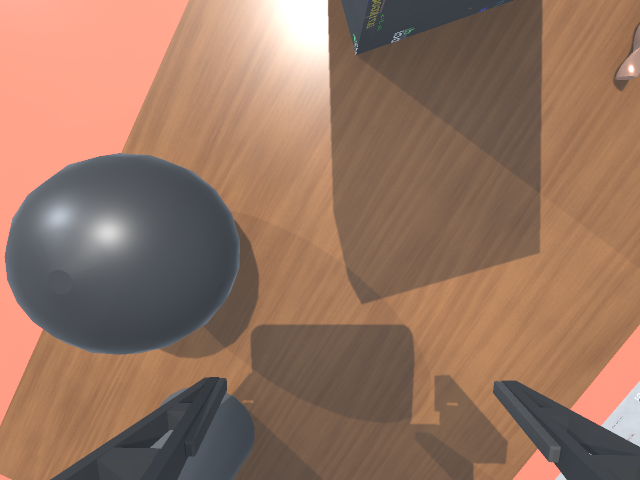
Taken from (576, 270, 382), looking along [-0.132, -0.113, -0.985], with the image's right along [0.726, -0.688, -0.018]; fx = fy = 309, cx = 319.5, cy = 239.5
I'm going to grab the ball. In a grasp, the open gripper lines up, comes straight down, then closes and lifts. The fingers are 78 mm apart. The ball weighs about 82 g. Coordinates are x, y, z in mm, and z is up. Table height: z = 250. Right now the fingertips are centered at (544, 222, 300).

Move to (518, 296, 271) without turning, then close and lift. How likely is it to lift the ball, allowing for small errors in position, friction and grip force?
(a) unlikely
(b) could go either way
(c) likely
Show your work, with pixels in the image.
Open fingertips: (58, 244) and (268, 245)
Their height above the table: 21 mm
Way in: clear.
The fingers overlap it by 43 mm from their tips.
Width at the pads: 63 mm
Once gripped, the pads press on it head-on.
Weight: about 82 g
Center of mass: (141, 252), 1 mm horizontally from the middle of where it's gripped
The pads can hold that.
Answer: c

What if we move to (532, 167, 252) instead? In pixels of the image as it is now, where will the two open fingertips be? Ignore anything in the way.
(324, 412) and (490, 414)

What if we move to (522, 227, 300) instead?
(166, 416) and (424, 419)
